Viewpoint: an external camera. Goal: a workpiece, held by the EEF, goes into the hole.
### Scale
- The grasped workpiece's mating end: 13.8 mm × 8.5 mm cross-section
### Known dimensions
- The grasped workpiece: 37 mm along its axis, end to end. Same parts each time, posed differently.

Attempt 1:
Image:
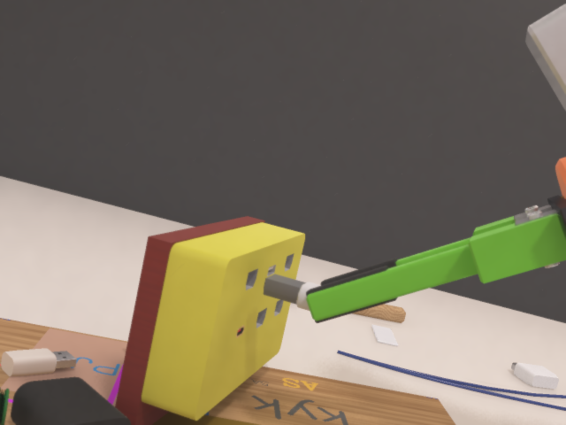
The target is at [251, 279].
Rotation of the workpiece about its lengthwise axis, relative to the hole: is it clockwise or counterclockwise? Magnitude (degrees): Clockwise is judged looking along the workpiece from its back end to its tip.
0°

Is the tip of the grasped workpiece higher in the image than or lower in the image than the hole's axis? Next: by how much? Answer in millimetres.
0.0 mm
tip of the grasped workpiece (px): [268, 284]

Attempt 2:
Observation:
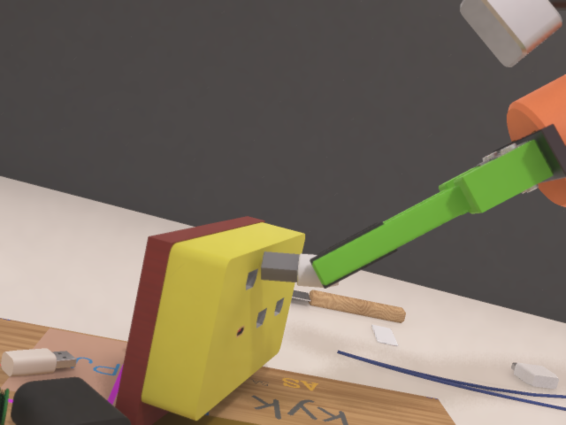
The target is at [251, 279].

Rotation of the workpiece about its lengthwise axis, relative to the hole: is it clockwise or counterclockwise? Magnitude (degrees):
24° counterclockwise

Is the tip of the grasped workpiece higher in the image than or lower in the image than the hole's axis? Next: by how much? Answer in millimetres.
7.3 mm higher
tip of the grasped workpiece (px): [262, 266]

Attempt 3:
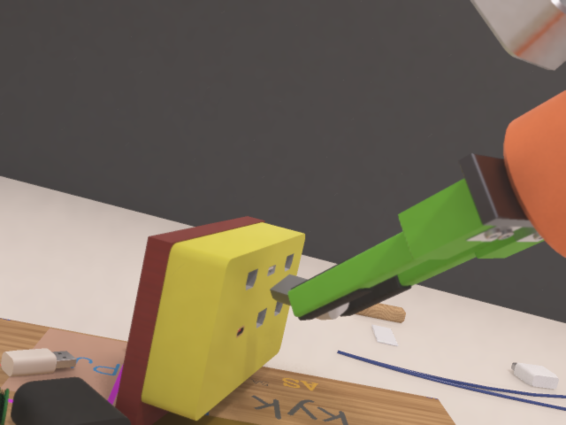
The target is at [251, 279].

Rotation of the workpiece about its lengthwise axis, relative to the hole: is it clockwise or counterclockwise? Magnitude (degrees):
30° counterclockwise

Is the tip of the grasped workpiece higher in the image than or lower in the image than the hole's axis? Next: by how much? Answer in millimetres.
0.3 mm lower
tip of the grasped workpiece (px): [281, 288]

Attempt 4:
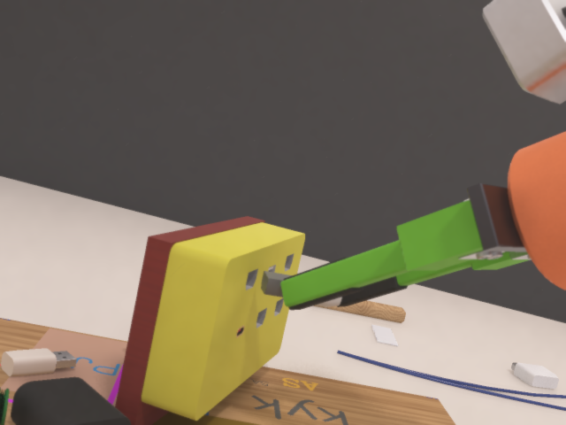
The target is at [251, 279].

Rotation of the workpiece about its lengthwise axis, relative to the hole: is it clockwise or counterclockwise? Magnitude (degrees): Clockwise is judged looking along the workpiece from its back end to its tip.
0°

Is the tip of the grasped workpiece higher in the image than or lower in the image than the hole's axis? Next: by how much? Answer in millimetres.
0.1 mm higher
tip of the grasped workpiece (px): [264, 282]

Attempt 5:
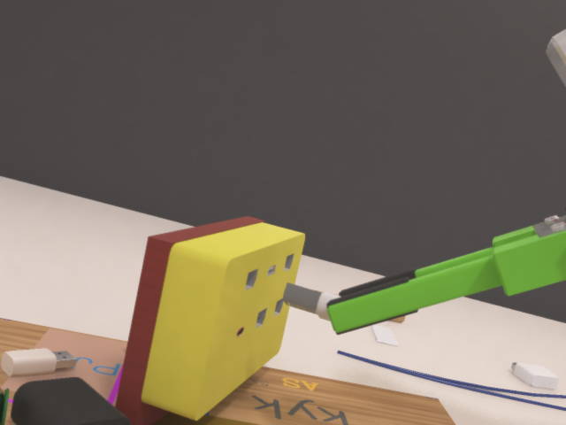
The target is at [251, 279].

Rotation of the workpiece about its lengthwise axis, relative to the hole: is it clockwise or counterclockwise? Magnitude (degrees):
25° clockwise

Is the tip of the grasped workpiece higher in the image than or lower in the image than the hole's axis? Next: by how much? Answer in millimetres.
2.1 mm lower
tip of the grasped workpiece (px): [287, 294]

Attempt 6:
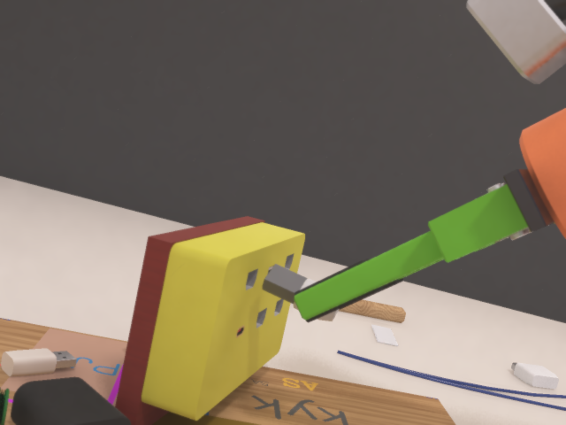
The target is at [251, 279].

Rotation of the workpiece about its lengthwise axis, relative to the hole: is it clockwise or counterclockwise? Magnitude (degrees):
25° counterclockwise

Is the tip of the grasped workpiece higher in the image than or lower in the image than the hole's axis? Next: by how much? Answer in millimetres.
3.1 mm higher
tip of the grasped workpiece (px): [267, 277]

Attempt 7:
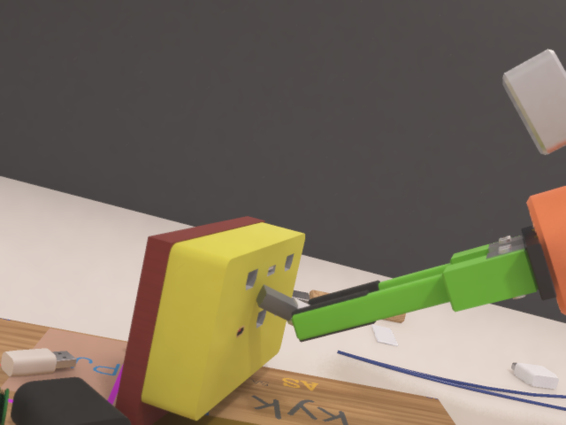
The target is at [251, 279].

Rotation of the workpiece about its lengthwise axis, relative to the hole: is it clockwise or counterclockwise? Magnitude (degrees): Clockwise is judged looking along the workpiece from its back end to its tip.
1° clockwise

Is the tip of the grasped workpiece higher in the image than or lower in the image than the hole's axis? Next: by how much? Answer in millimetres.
6.4 mm lower
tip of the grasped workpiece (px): [261, 296]

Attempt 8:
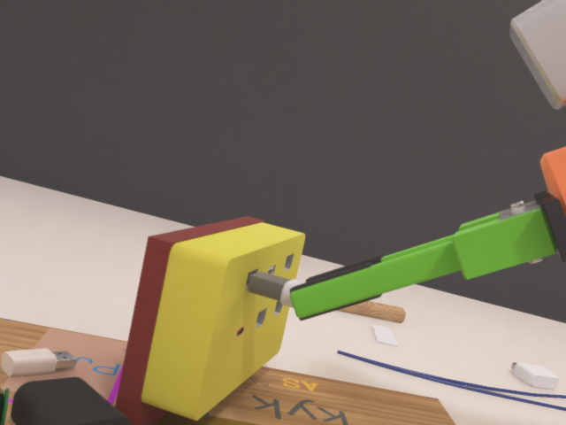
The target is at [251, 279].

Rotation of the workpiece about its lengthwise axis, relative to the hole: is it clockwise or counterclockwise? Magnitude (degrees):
0°

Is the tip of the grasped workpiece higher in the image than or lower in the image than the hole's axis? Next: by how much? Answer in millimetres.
0.7 mm lower
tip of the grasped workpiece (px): [253, 281]
